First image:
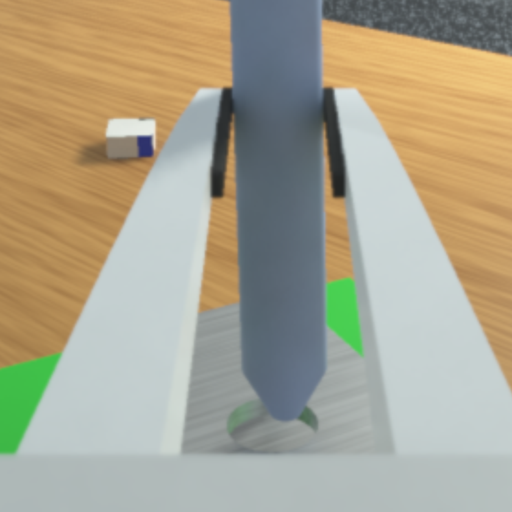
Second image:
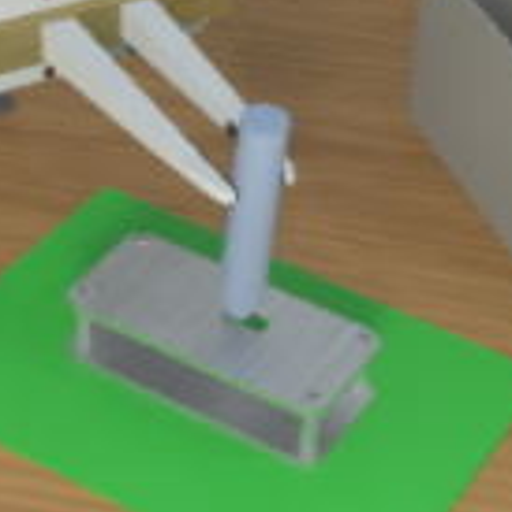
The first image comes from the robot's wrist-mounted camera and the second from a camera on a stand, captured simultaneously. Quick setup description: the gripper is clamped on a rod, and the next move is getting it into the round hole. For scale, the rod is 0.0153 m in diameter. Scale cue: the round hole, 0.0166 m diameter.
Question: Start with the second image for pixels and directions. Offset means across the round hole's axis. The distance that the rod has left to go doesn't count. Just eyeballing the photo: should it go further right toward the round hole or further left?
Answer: It should go further right.
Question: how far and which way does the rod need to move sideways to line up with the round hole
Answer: 2.3 mm right
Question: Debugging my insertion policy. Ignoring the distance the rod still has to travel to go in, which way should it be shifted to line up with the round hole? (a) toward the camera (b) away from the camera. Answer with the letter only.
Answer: b
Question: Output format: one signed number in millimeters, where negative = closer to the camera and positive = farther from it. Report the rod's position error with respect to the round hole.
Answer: -0.9
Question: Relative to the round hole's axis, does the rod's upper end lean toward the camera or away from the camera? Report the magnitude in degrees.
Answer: toward, 3°
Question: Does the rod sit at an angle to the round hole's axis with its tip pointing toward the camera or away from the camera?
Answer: away
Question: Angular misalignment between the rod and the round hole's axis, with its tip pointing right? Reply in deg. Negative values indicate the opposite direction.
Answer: -3
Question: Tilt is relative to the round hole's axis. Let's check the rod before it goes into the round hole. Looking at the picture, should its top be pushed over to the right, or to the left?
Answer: Left
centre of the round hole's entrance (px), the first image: (272, 423)
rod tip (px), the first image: (285, 413)
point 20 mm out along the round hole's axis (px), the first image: (271, 323)
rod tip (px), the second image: (238, 314)
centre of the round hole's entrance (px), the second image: (245, 318)
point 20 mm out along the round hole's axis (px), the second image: (248, 273)
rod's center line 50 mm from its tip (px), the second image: (254, 202)
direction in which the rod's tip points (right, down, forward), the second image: [-0.11, 0.78, 0.61]
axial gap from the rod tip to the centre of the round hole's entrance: 0.0024 m
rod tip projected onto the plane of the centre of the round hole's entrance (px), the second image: (238, 320)
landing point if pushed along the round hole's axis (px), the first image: (285, 425)
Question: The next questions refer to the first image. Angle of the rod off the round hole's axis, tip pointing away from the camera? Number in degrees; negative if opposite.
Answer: -4
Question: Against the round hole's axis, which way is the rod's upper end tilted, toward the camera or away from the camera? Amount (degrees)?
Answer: away, 4°
